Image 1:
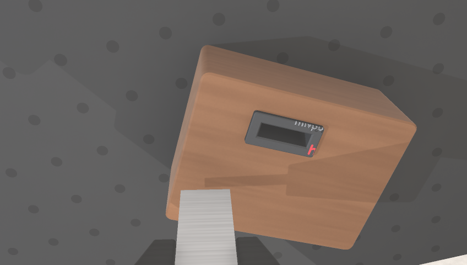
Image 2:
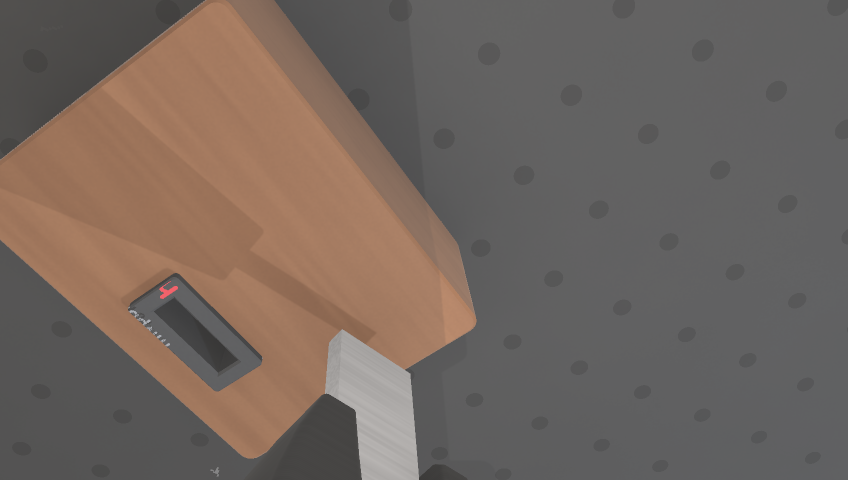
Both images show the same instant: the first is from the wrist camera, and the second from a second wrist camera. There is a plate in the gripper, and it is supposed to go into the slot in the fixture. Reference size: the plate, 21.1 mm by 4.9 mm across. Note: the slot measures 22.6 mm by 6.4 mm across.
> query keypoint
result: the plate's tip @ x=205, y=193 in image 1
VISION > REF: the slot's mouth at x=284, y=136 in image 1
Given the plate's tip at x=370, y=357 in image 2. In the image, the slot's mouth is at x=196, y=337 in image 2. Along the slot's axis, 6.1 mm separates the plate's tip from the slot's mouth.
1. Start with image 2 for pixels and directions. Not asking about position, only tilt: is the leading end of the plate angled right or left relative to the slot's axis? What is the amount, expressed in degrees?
0 degrees
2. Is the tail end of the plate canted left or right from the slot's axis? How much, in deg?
0 degrees
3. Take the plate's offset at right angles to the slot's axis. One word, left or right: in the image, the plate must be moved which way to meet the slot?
left
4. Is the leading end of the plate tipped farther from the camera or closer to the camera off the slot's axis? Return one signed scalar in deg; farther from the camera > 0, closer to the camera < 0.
0
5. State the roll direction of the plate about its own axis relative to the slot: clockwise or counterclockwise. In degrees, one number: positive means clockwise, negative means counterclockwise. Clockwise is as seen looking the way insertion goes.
-15
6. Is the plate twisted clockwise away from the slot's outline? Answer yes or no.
No
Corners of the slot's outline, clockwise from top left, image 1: x=261, y=123, x=312, y=135, x=306, y=147, x=257, y=136
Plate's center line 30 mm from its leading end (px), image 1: x=206, y=242
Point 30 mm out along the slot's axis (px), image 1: x=300, y=175
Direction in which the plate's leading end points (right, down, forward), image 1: [-0.07, -0.46, 0.88]
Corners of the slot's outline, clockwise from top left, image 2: x=152, y=312, x=173, y=299, x=237, y=361, x=217, y=374
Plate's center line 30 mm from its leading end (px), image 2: x=370, y=447
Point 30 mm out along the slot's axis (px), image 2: x=165, y=422
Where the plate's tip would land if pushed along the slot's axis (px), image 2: x=370, y=343
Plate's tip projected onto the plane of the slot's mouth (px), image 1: x=205, y=185
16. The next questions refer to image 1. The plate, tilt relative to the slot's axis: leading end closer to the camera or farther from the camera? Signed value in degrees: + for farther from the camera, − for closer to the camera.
0
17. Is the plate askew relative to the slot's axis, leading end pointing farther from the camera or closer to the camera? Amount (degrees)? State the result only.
0 degrees
